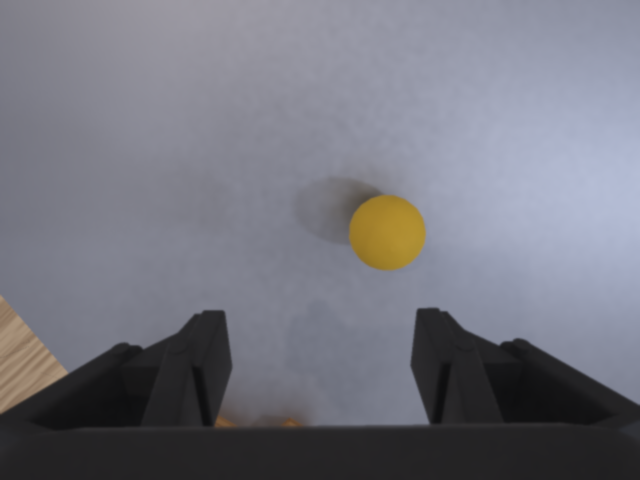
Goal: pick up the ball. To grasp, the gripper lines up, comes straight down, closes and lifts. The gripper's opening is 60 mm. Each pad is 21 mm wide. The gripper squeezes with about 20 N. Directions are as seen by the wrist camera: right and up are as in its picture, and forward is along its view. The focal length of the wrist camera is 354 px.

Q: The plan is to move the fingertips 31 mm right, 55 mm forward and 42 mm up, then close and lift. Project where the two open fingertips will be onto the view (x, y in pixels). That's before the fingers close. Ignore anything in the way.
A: (321, 220) and (446, 219)

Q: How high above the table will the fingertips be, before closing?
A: 11 mm

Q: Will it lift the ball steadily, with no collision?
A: Yes.
